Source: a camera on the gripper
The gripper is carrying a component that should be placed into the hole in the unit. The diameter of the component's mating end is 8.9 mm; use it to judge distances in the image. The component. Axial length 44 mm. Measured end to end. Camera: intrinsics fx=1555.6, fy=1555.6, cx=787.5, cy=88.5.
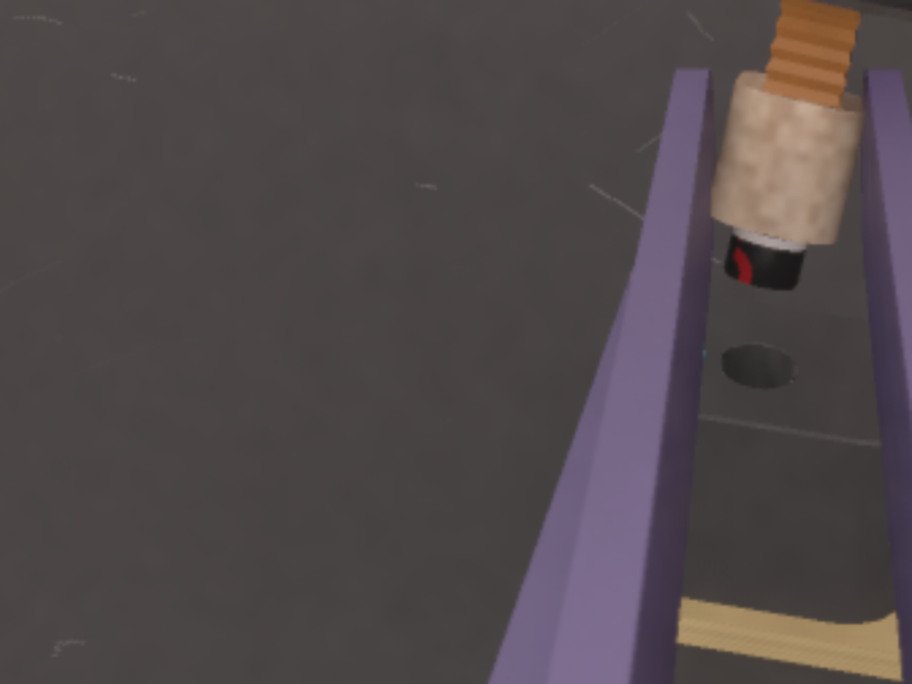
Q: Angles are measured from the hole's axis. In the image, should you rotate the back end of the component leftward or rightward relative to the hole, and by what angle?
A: Leftward, 6°
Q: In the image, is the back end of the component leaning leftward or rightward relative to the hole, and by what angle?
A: Rightward, 6°
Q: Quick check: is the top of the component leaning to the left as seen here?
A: No.
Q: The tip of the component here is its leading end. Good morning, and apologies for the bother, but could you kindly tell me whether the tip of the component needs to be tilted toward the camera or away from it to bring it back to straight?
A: Away
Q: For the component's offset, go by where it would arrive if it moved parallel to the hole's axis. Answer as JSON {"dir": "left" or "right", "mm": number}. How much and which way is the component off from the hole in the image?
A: {"dir": "left", "mm": 1.2}
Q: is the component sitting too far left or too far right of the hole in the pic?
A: too far left
